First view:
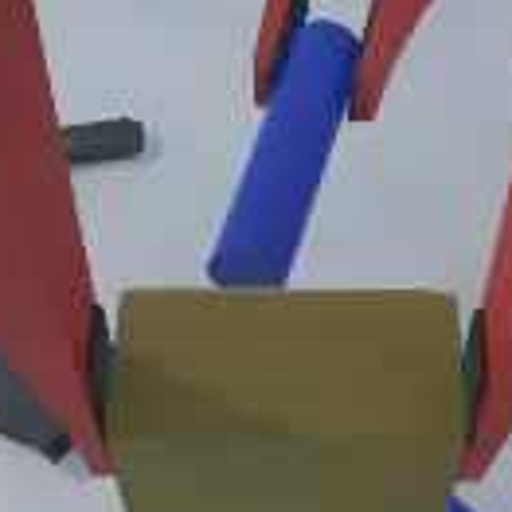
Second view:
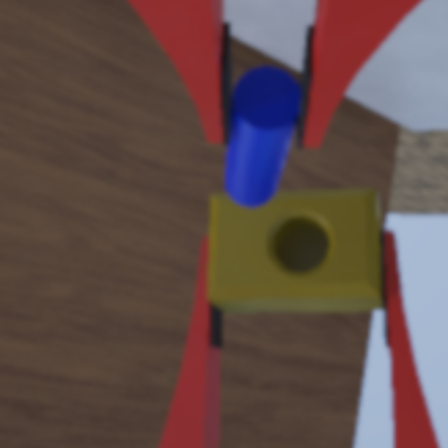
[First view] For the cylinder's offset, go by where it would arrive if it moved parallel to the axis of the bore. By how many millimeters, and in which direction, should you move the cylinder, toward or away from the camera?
8.5 mm toward the camera
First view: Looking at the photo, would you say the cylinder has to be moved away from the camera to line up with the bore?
No
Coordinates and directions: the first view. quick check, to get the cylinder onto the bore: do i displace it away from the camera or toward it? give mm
toward the camera, 8.5 mm
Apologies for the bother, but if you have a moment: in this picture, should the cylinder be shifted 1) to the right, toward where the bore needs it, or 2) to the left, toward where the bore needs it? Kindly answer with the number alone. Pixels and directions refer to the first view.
1
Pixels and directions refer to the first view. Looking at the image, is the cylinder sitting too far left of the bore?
Yes
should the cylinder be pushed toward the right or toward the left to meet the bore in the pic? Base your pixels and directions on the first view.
toward the right
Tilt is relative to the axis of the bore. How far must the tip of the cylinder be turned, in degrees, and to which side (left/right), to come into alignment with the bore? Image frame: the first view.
15 degrees, right
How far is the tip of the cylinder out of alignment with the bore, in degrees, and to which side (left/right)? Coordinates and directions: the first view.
15 degrees, left
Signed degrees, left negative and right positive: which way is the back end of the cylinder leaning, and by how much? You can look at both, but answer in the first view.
+15°
